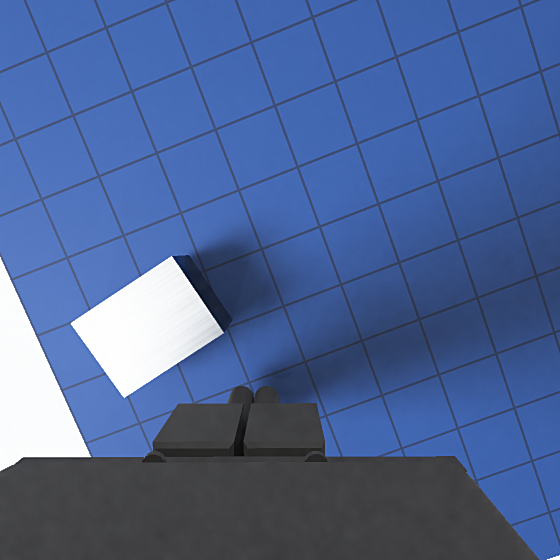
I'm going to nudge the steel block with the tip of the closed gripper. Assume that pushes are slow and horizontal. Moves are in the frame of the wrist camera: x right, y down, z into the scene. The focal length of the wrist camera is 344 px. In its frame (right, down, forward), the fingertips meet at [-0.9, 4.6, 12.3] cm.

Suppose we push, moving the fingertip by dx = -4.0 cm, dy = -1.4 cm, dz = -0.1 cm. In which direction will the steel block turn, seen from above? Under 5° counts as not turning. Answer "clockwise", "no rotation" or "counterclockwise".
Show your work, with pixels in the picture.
The push goes from [254, 407] to [142, 368].
In the picture, it goes mostly left.
The center of mass is at [158, 321].
The push's line passes below the center of mass.
Pushing left, below the center of mass, turns it clockwise.
Answer: clockwise

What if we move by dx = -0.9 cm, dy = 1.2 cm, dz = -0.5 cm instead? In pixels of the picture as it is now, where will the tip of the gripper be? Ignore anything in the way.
[226, 448]

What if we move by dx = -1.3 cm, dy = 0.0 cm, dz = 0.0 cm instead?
[217, 407]

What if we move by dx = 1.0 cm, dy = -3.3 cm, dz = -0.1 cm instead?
[281, 314]
